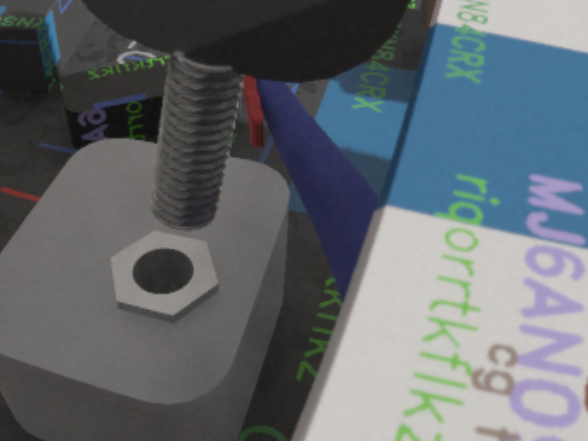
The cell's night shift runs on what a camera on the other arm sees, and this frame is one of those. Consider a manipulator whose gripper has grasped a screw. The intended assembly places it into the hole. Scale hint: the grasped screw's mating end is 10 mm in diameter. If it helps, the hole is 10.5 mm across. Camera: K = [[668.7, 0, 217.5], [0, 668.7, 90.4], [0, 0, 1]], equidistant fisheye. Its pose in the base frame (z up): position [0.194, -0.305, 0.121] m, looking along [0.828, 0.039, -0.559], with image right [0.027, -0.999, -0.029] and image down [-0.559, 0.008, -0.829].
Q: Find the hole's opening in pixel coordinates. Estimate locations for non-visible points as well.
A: (162, 270)

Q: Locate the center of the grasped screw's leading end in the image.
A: (183, 208)

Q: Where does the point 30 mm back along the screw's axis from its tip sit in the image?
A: (213, 26)

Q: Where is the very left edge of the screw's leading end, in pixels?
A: (150, 207)

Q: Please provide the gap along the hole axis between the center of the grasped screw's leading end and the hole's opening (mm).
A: 19.0 mm

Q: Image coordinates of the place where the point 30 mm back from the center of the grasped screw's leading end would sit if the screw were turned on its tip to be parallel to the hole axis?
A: (168, 27)

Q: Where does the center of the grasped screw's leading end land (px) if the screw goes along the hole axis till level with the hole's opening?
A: (190, 290)

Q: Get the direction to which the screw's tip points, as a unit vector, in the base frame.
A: [-0.03, 0.18, -0.98]

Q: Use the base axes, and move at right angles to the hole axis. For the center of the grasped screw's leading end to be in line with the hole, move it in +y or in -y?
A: +y

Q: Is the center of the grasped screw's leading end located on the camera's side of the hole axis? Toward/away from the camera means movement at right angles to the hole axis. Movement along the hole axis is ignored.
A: Yes

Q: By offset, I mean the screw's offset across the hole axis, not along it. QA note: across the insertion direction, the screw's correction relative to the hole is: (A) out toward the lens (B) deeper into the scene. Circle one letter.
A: B

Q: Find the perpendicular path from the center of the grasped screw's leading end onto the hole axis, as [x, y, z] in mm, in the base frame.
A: [4.3, 5.0, 0.0]

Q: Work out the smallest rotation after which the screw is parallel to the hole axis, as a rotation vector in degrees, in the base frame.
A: [-10, -2, 0]

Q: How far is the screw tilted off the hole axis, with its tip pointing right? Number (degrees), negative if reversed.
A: -10.5

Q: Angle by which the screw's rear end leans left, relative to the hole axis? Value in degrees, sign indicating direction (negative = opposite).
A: -10.5

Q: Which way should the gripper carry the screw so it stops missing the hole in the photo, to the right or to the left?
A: It should carry it to the left.

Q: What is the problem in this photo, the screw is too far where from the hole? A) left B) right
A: B

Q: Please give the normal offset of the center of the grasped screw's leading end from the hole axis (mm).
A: 6.6 mm
